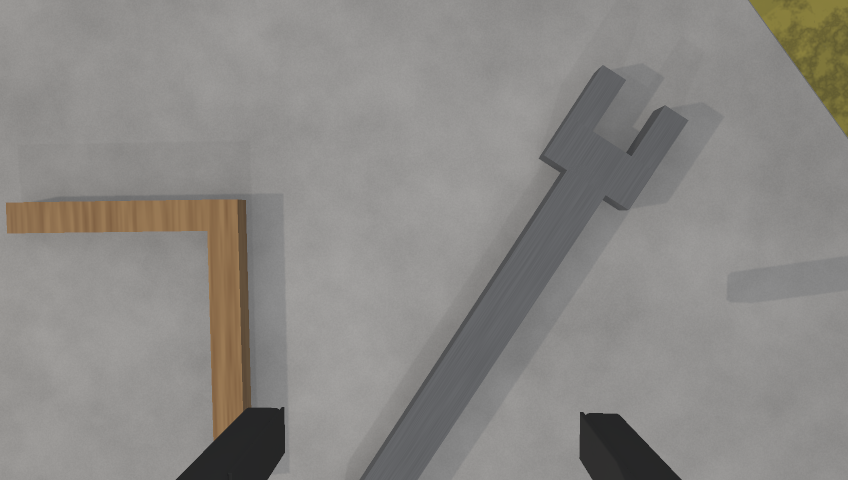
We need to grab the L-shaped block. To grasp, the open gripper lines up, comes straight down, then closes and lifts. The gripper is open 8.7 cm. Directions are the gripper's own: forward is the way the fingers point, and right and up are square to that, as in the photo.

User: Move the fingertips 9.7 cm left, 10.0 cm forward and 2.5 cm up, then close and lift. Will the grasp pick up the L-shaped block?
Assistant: Yes.
